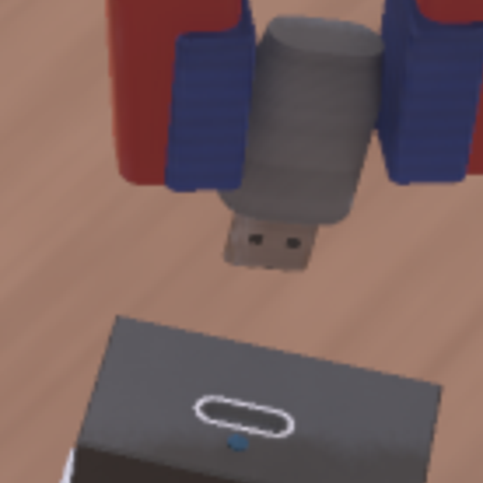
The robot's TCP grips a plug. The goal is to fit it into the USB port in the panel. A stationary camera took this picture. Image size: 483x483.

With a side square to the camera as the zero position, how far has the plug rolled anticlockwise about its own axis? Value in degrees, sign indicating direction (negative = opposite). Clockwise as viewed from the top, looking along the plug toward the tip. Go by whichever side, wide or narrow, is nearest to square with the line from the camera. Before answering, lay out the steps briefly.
Across its tip, its midline runs from (222, 258) to (306, 267)
Square to the camera, that would run from (222, 252) to (306, 274)
So it's rolled about 17° anticlockwise
Answer: 17
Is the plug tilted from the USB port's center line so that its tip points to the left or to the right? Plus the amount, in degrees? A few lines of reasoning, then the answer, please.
Tip at (264, 263)
20 mm back along its center line: (313, 84)
If it were straight, that would be at (296, 95)
The difference has a component of 14.6 px to the right
At about 11.06 px/mm, that's 14.6 / 11.06 = 1.3 mm
Its top leans asin(1.3 / 20) = 4° that way, so its tip points to the left
Answer: 4 degrees left
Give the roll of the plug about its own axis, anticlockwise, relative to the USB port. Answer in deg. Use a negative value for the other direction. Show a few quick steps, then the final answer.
Across its tip, its midline runs from (222, 258) to (306, 267)
Matched to the USB port, that would run from (222, 252) to (306, 274)
So it's rolled about 17° anticlockwise
Answer: 17
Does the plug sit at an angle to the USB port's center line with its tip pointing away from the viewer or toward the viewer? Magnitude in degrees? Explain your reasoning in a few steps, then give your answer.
If it were straight, the plug would be seen about 52° from end-on
It's seen about 60° from end-on
Its top leans 60 - 52 = 8° away from the viewer, so its tip points toward the viewer
Answer: 8 degrees toward
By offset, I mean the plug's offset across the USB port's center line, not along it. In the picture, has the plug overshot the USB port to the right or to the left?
It has overshot to the left.
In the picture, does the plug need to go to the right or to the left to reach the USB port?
It needs to go to the right.
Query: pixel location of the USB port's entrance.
(244, 416)
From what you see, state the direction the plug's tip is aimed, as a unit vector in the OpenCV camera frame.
[-0.10, 0.84, 0.53]
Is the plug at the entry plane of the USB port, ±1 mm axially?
no
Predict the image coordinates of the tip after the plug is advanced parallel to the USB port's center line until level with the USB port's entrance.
(235, 419)
